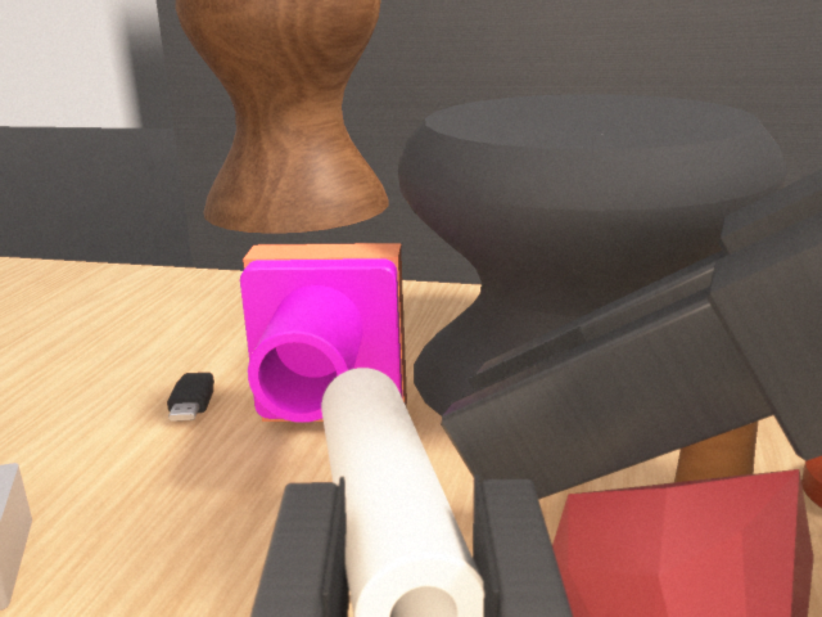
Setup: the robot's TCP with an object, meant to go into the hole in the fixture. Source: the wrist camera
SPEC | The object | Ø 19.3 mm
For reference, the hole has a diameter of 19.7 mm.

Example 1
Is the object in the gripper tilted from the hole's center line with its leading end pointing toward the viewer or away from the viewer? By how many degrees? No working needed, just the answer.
away, 12°
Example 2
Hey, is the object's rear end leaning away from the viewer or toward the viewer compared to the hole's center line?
toward
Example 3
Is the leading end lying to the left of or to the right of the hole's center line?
right
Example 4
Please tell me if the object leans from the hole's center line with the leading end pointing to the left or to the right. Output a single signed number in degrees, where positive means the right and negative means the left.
-9
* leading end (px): (361, 406)
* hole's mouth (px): (297, 378)
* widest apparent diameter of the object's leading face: 80 px
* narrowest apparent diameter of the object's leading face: 74 px
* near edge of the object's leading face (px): (372, 369)
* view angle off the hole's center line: 30°
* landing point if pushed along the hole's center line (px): (363, 397)
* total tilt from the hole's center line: 15°
